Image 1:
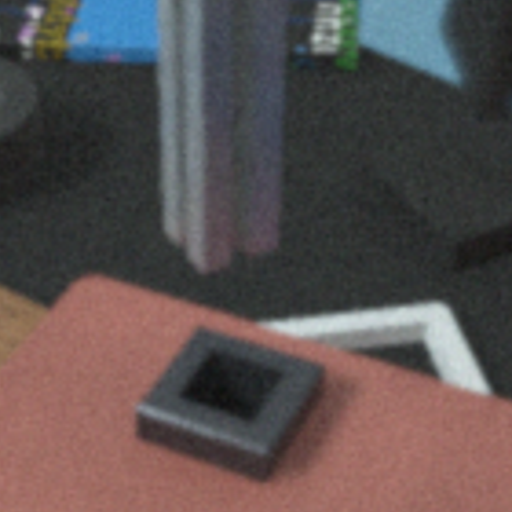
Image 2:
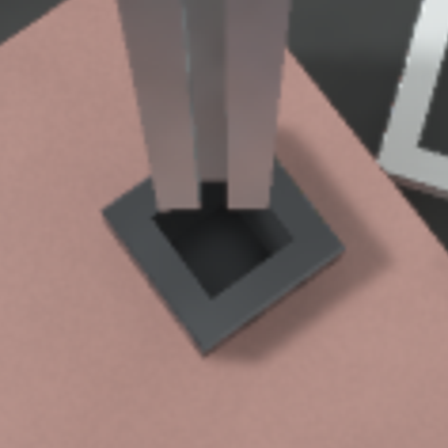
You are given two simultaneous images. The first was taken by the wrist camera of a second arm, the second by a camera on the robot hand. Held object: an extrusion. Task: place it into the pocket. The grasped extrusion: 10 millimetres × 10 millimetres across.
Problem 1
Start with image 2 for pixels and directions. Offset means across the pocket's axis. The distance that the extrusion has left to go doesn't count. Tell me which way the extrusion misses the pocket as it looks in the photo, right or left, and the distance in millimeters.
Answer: Left, 1 millimeter
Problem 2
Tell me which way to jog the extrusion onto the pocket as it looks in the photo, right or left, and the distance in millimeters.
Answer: Right, 1 millimeter
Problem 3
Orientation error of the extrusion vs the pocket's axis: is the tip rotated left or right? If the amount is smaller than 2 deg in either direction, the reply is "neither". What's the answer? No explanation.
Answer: neither
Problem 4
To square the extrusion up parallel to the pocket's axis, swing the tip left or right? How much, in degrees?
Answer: 1 deg left
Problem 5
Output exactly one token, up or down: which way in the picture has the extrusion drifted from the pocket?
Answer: up
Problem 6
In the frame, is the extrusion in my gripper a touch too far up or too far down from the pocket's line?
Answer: up
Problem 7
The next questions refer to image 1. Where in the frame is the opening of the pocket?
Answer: (231, 384)
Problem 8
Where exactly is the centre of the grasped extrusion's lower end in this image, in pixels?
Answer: (220, 238)
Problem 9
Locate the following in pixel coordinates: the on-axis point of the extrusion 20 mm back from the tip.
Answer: (220, 93)
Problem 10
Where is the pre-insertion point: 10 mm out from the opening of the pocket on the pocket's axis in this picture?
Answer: (233, 326)
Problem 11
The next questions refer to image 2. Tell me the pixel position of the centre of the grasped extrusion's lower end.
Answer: (213, 156)
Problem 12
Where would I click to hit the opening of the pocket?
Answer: (222, 228)
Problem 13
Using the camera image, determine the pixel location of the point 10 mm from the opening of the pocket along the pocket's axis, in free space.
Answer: (224, 207)
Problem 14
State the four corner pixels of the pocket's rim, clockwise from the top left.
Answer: (150, 217), (233, 158), (294, 239), (211, 300)
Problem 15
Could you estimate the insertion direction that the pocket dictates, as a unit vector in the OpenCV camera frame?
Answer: [0.00, 0.28, 0.96]
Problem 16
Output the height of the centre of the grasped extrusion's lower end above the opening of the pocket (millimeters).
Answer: 23
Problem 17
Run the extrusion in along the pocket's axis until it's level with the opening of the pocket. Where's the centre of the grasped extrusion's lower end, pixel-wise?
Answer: (210, 211)
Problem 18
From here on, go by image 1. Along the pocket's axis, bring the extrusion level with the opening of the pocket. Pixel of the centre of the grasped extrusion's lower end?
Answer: (215, 378)
